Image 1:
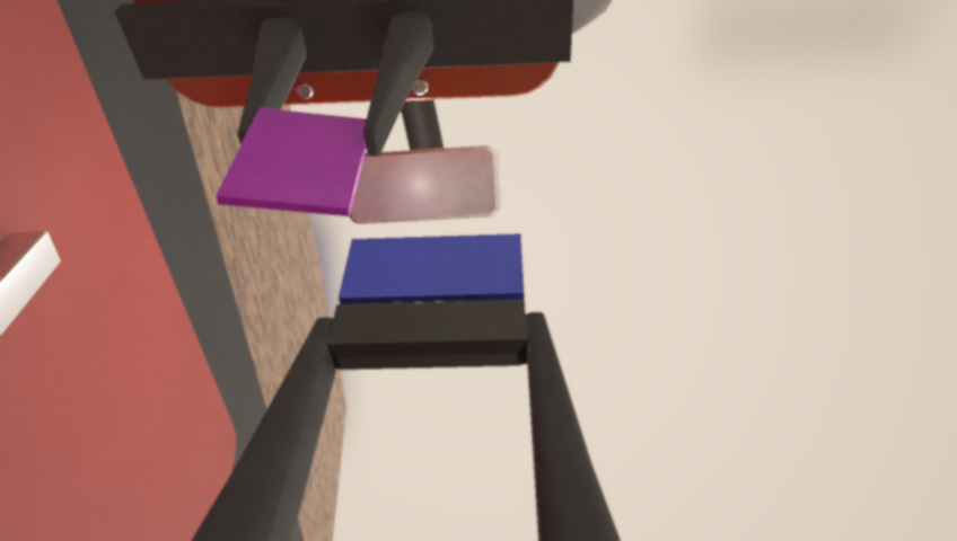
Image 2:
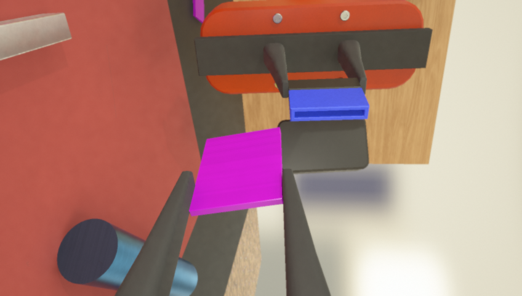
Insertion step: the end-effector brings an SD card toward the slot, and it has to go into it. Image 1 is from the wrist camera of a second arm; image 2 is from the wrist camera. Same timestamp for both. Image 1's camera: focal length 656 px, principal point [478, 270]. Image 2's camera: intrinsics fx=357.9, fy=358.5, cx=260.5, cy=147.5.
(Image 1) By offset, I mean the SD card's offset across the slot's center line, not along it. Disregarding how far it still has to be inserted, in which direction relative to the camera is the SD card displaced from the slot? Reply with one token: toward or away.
away
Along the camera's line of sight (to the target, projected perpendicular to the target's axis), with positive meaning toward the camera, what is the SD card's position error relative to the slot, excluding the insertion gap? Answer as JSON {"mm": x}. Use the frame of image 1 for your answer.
{"mm": -11}
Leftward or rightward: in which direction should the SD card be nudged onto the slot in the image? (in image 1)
Rightward
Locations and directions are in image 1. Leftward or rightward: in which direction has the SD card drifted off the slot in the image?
Leftward
